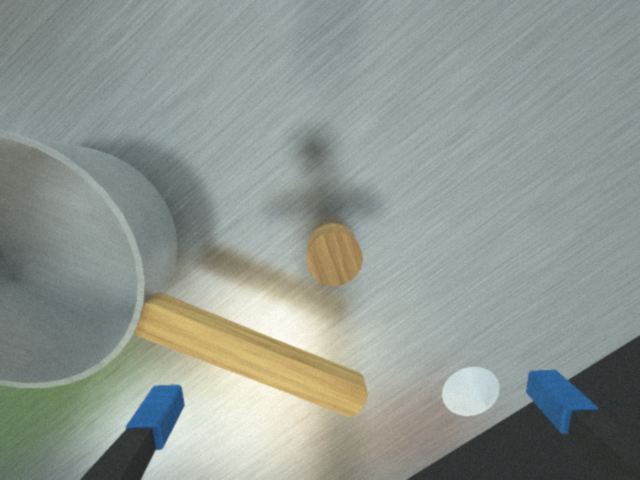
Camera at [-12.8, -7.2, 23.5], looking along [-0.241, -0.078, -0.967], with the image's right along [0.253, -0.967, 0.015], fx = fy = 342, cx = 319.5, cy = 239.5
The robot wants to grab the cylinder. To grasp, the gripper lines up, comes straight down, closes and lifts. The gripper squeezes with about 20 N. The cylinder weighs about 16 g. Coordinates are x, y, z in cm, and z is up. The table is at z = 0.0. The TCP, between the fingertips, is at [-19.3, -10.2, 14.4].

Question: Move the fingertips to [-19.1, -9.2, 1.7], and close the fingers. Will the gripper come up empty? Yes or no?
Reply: No
